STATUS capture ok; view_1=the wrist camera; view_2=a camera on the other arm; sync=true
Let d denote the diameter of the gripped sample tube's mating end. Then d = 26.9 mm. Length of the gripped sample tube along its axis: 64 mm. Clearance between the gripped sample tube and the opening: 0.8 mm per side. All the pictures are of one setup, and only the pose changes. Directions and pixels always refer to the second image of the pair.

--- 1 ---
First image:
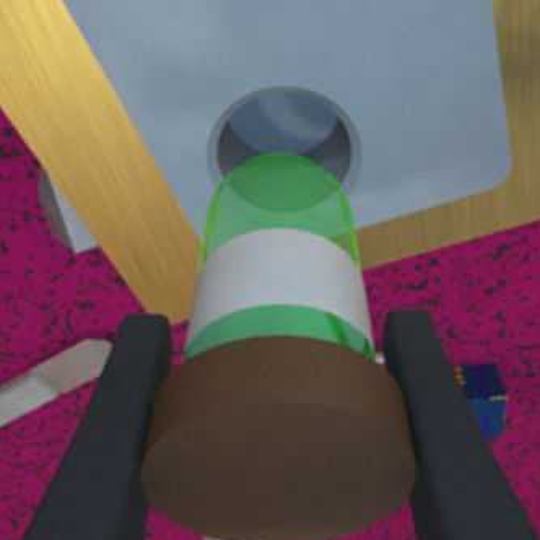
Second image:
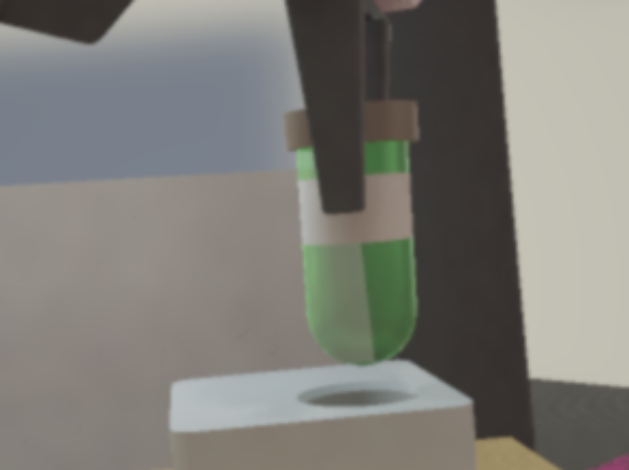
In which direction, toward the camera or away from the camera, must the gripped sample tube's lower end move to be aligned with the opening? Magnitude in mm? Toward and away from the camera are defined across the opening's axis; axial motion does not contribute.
1.4 mm away

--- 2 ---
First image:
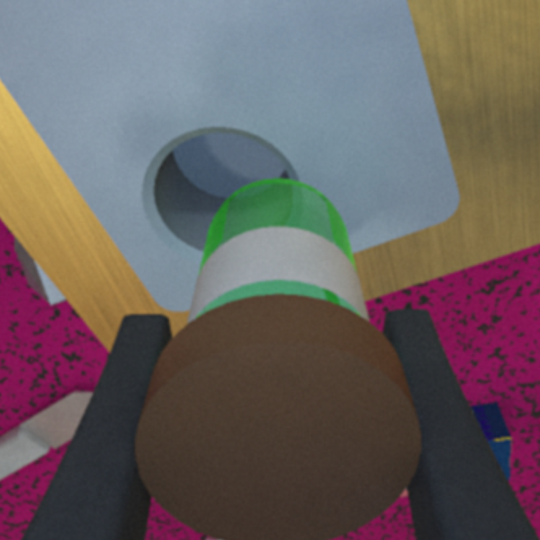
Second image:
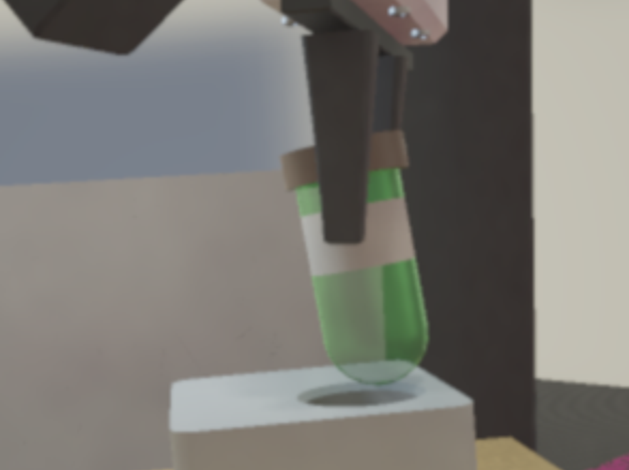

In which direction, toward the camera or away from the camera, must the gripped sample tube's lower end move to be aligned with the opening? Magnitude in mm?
10.0 mm toward
